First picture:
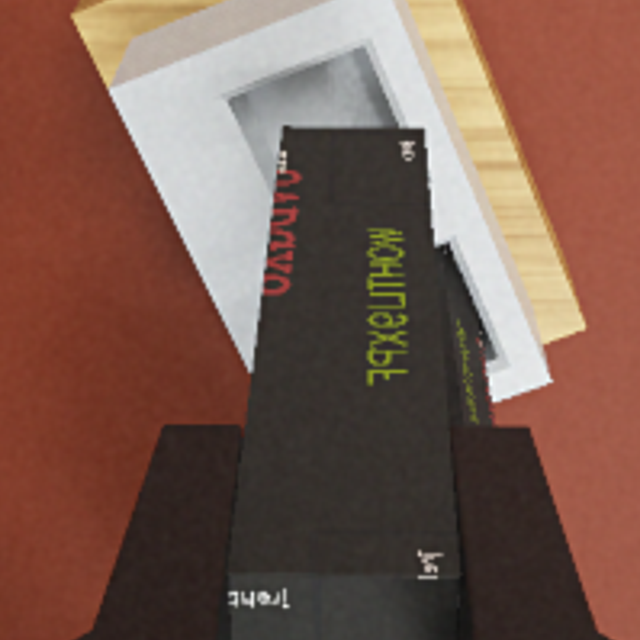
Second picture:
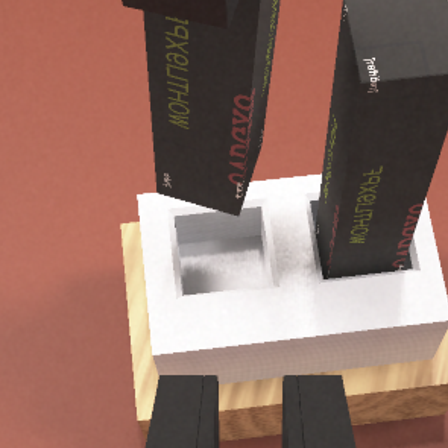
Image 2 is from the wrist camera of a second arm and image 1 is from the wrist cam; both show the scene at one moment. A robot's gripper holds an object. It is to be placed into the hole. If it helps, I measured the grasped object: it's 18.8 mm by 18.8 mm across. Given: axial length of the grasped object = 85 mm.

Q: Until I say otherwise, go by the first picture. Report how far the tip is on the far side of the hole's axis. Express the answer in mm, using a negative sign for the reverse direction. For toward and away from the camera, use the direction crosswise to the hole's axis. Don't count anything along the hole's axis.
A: -3

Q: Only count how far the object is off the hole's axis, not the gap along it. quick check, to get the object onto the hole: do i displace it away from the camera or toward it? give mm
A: away from the camera, 3 mm

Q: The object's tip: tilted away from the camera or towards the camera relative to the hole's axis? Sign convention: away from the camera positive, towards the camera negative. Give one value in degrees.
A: -4

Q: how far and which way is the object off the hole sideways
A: 4 mm right

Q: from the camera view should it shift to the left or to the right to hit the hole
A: to the left

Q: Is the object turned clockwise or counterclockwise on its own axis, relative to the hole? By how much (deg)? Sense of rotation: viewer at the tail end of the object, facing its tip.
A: 23° clockwise
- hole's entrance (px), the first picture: [323, 140]
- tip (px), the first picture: [353, 189]
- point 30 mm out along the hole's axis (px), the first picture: [320, 222]
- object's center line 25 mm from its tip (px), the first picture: [351, 286]
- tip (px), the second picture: [210, 169]
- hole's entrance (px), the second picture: [222, 247]
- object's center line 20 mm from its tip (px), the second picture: [211, 116]
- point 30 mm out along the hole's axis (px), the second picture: [217, 179]
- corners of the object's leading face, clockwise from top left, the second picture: [182, 124], [261, 146], [239, 217], [156, 194]
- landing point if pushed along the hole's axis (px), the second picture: [215, 229]
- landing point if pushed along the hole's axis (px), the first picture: [353, 121]

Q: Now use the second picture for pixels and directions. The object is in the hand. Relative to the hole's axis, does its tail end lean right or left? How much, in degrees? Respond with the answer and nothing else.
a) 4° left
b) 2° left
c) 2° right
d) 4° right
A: d

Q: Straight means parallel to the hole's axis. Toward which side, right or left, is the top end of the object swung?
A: right
